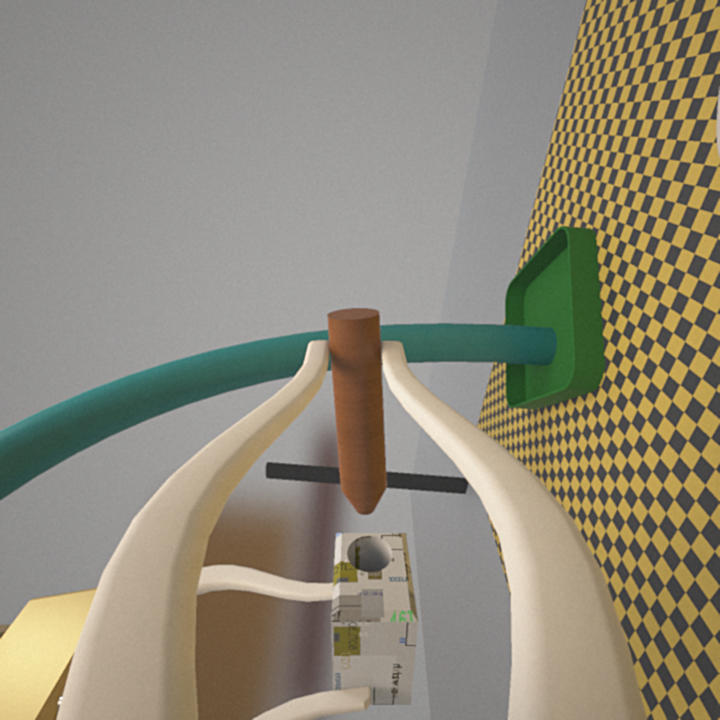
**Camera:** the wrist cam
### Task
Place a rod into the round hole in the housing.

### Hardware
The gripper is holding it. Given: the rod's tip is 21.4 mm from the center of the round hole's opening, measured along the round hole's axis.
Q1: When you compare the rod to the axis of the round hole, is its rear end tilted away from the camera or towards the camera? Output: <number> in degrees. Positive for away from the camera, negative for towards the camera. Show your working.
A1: If it were straight, the rod would be seen about 47° from end-on
It's seen about 53° from end-on
Its rear end leans 53 - 47 = 6° away from the camera, so its tip points towards the camera
Final answer: 6
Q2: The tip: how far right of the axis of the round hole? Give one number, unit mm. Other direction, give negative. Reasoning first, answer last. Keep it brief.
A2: Tip at (365, 508), round hole at (369, 553)
Gap along the axis ≈ 21.4 mm
Pushed straight in, it lands at (364, 551)
Its miss has a component of 5.0 px left
Scale that way ≈ 2.58 px/mm
Offset = 5.0 / 2.58 = 1.9 mm
Final answer: -1.9
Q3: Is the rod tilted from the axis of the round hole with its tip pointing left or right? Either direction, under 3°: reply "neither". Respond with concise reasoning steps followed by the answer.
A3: Tip at (365, 508)
50 mm back along its center line: (357, 382)
If it were straight, that would be at (367, 388)
The difference has a component of 10.1 px left
At about 3.04 px/mm, that's 10.1 / 3.04 = 3.3 mm
Its rear end leans asin(3.3 / 50) = 4° that way, so its tip points right
Final answer: Right
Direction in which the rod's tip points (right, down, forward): [0.05, 0.95, 0.31]
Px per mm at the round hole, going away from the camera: 2.1
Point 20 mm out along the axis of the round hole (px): (370, 513)
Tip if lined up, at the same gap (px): (370, 510)
